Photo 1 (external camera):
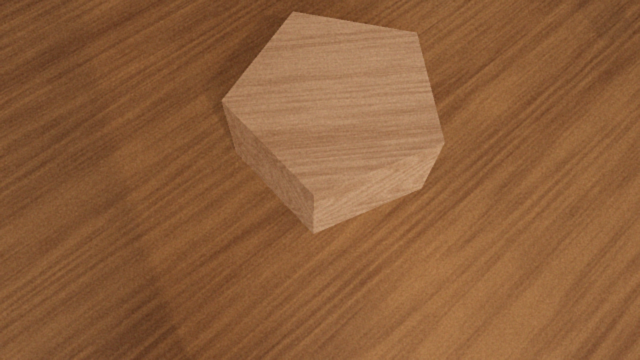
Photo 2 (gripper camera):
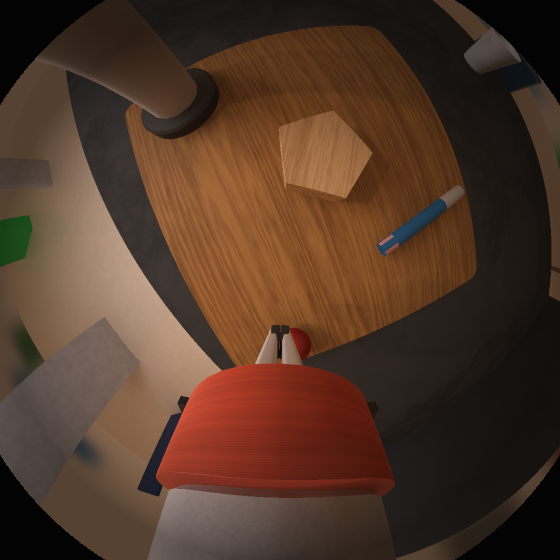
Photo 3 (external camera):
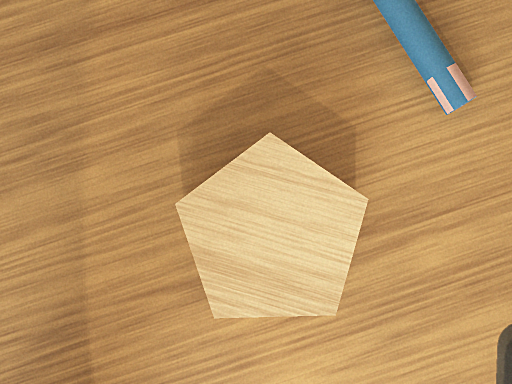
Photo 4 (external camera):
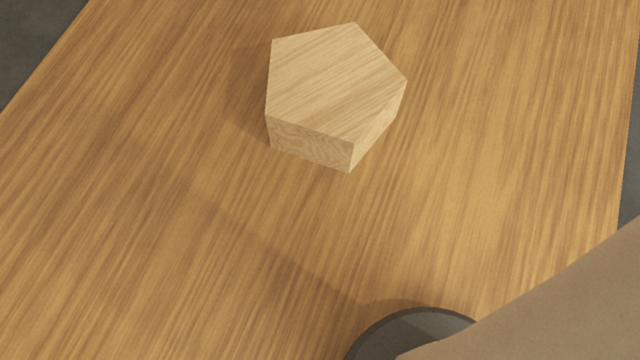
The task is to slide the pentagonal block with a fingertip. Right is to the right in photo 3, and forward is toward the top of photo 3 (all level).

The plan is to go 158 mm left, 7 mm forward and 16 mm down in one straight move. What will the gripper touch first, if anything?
Nothing
